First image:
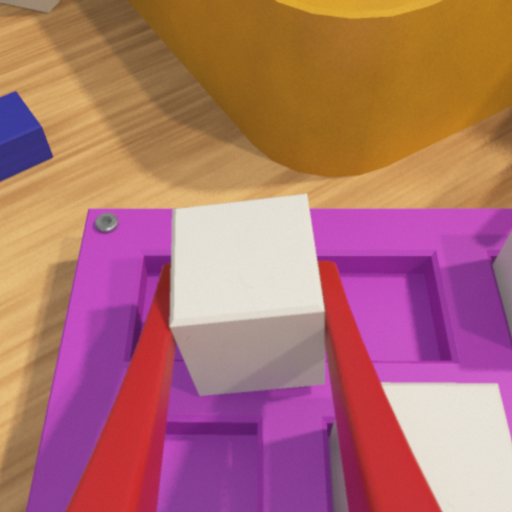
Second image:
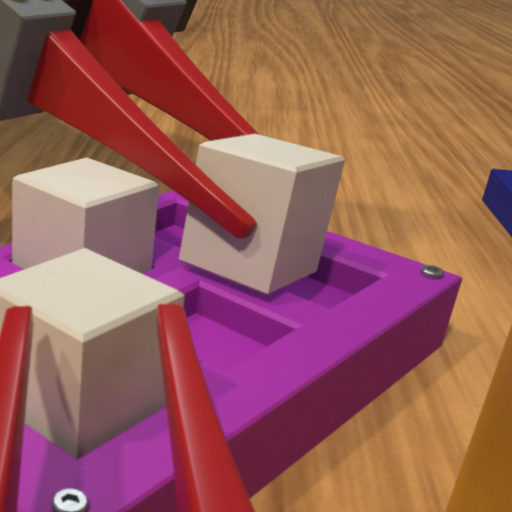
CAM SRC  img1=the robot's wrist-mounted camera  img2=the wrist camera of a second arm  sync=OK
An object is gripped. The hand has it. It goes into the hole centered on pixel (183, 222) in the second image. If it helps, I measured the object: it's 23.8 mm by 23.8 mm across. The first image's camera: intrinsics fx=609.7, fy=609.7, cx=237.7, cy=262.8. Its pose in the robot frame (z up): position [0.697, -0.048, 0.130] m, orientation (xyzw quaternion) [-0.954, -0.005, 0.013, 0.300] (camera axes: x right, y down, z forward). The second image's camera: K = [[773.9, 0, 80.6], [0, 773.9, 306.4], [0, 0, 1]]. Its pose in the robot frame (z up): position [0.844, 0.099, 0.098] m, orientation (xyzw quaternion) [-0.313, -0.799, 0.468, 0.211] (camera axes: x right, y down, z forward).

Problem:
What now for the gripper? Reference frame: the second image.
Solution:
Tilt the object's tail end 3 degrees to the left and 5 degrees nearer to the camera, pivoting on its bottom. Roll it 4 degrees clockwise, as seen from its tail end. Move the object 17.4 mm to the left and 27.4 mm further from the camera. Then push it straight in.
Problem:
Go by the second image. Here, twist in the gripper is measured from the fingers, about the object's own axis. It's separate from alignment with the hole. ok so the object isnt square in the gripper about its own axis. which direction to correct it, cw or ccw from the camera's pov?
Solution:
cw
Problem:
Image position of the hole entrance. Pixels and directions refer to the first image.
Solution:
(184, 490)
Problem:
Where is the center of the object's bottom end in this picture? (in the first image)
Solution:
(258, 336)
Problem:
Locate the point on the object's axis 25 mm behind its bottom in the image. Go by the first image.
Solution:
(244, 266)
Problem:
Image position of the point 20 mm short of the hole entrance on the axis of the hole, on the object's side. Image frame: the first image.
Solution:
(171, 455)
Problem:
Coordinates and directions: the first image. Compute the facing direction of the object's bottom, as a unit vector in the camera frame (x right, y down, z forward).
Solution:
[0.12, 0.57, 0.81]
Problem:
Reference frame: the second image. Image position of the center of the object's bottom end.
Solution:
(247, 268)
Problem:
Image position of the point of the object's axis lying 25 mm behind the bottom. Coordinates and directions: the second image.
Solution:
(270, 164)
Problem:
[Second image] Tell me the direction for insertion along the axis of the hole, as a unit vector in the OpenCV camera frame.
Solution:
[-0.04, 0.88, 0.47]
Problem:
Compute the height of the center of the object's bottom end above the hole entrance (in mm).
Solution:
1.3 mm
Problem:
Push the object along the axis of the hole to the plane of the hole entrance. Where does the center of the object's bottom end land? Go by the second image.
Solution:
(246, 273)
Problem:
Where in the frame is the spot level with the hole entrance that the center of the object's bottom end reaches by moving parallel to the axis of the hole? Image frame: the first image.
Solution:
(258, 339)
